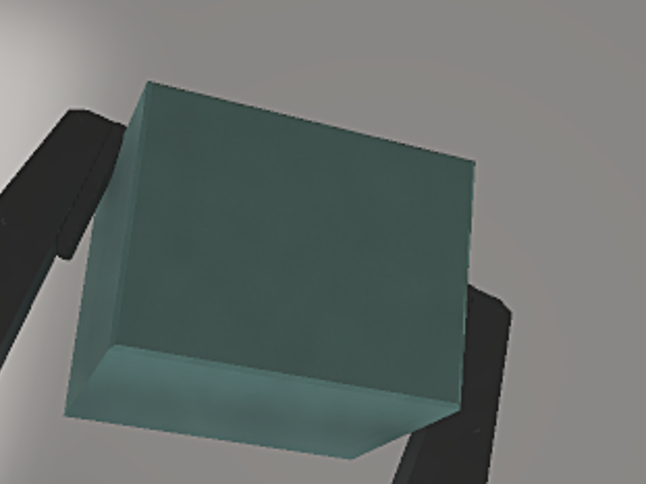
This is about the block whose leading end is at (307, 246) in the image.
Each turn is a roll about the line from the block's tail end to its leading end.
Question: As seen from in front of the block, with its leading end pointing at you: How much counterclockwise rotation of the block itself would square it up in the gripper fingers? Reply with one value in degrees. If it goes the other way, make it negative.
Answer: -16
